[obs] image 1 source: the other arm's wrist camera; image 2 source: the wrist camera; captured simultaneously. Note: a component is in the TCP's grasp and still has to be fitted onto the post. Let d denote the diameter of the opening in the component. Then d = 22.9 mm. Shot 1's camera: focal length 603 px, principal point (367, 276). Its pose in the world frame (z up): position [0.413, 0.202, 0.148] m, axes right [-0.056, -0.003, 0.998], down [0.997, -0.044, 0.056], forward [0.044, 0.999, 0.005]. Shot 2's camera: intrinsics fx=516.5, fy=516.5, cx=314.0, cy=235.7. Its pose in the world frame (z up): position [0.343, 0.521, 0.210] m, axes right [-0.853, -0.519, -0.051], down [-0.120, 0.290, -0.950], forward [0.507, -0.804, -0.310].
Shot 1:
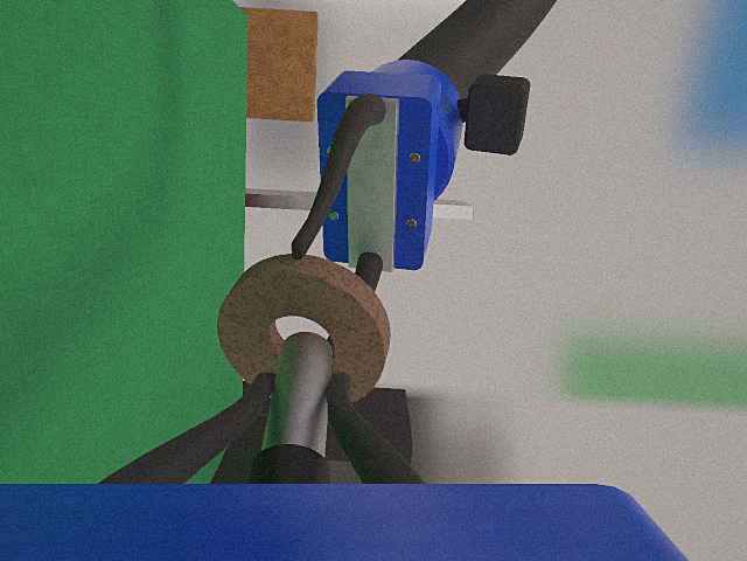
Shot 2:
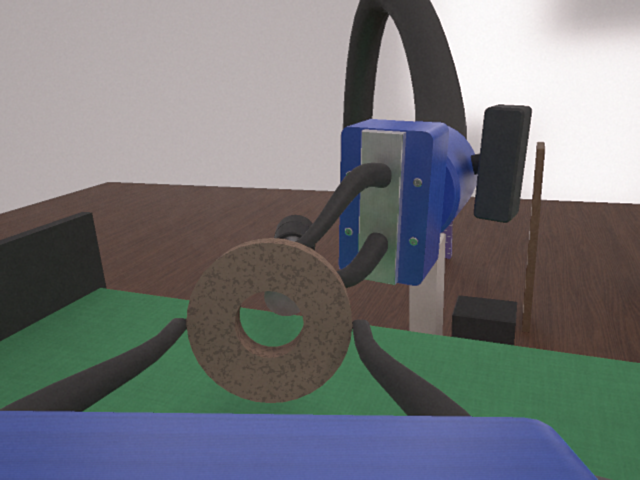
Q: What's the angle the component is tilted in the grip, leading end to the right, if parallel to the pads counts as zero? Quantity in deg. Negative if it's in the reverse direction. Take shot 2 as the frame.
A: 0
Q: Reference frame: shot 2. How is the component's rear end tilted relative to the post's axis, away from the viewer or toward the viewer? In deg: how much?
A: toward, 11 deg
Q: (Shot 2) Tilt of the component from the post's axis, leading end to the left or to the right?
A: right
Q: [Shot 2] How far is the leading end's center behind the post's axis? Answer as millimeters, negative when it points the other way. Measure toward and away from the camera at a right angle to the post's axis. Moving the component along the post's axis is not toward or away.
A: 3.9
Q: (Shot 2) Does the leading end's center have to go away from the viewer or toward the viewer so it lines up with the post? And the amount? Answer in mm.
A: toward, 3.9 mm
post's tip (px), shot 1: (306, 352)
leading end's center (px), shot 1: (299, 345)
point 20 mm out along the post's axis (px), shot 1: (311, 312)
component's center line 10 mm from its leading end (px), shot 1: (308, 326)
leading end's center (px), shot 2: (272, 315)
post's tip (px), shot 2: (285, 297)
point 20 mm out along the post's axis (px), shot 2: (281, 324)
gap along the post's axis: 8.1 mm
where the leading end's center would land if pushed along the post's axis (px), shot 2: (274, 304)
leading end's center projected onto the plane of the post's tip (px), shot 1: (296, 362)
